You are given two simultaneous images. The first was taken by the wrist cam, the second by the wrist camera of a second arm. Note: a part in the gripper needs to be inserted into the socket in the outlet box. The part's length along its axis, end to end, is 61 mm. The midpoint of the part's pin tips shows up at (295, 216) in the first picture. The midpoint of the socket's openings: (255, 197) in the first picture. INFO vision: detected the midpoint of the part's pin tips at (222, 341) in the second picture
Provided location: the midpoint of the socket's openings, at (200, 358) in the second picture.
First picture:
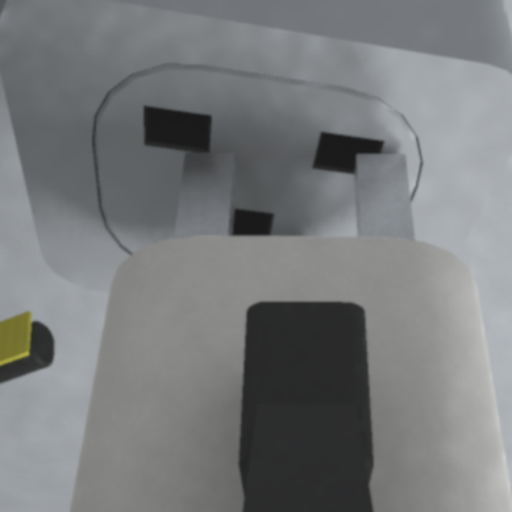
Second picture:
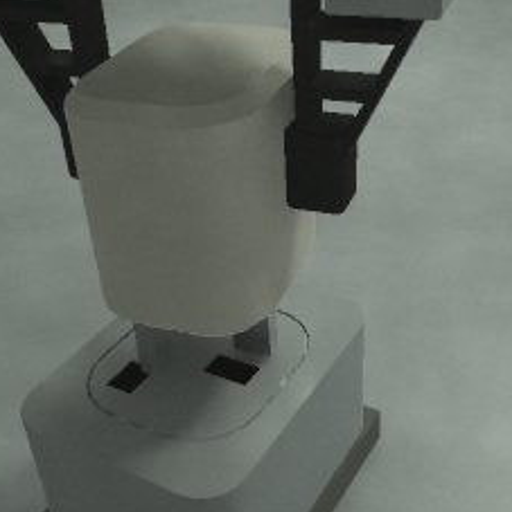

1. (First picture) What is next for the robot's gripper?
Roll the part 9° clockwise, as seen from its rear end. Move the part 6 mm left and 2 mm to the near side. Then slide it straight in.
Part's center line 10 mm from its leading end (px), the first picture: (294, 269)
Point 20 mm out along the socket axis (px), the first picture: (250, 312)
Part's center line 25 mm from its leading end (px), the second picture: (211, 240)
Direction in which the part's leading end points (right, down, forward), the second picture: [0.06, 0.83, 0.55]
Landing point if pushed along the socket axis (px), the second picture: (223, 344)
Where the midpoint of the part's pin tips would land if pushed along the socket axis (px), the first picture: (295, 212)
